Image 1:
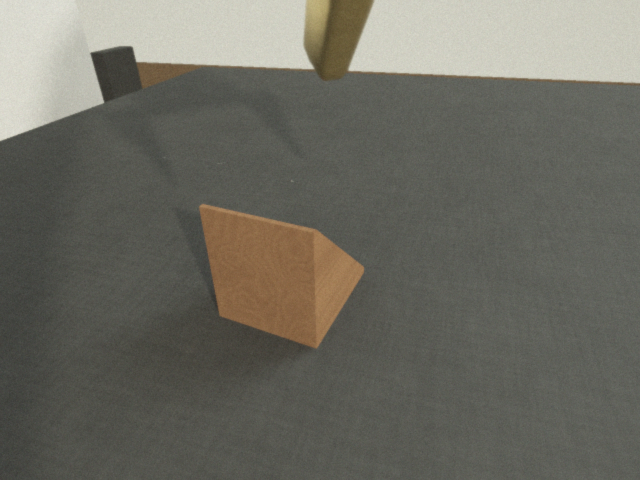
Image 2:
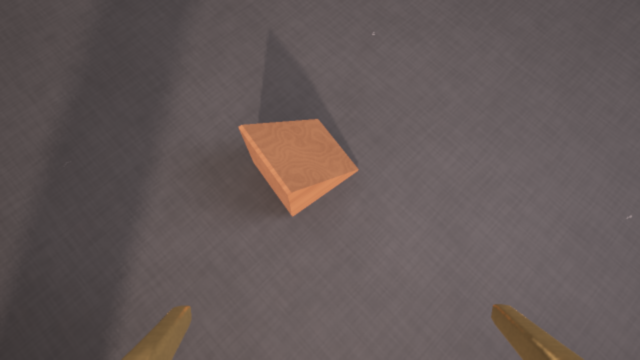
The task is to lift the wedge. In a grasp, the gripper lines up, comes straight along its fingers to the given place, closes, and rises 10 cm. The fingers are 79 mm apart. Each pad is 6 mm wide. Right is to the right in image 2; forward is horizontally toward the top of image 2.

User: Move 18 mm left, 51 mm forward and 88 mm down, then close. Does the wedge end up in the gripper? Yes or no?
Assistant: No

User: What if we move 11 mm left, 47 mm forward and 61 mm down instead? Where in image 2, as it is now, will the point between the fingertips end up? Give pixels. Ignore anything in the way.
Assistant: [306, 198]

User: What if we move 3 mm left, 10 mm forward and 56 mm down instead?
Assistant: [324, 279]

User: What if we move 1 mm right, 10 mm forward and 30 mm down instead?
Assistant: [337, 277]
